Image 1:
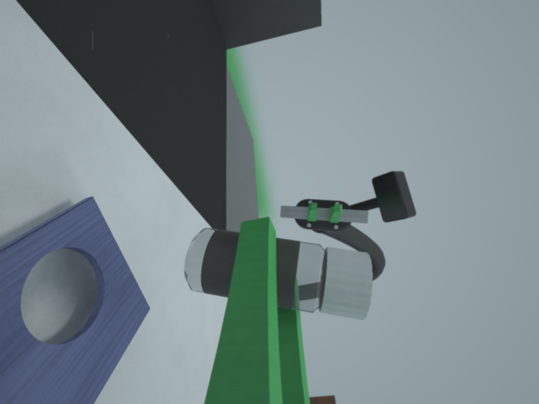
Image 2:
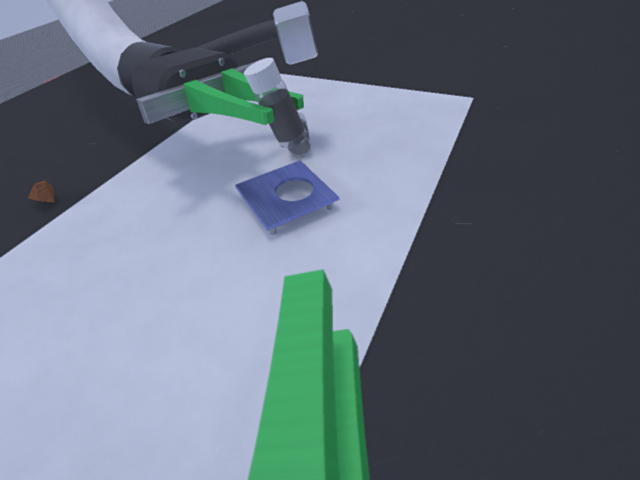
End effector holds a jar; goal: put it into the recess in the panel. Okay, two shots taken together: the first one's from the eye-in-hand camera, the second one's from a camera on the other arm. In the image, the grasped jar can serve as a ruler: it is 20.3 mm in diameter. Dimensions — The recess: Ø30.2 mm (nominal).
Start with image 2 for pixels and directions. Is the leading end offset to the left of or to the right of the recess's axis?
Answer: Right
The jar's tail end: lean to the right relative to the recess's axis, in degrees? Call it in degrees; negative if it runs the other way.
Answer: -16.7
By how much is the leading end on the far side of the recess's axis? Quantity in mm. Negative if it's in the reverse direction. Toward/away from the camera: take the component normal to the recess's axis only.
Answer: -4.4
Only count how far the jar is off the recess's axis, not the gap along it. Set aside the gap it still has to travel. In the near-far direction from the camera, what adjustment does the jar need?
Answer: Move it farther from the camera.
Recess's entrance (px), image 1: [69, 292]
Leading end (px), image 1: [196, 257]
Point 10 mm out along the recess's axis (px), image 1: [96, 289]
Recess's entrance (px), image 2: [294, 188]
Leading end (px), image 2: [294, 140]
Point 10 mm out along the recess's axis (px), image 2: [292, 177]
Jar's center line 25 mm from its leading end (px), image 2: [278, 108]
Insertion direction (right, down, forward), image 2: [0.07, 0.71, 0.70]
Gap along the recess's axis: 43.1 mm
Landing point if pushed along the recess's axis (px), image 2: [300, 191]
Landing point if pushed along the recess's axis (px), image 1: [78, 275]
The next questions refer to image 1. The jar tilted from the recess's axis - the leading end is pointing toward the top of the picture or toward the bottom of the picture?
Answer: Up
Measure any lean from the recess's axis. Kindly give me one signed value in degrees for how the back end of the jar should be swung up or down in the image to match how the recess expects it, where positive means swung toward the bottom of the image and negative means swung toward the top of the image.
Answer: -16.7°
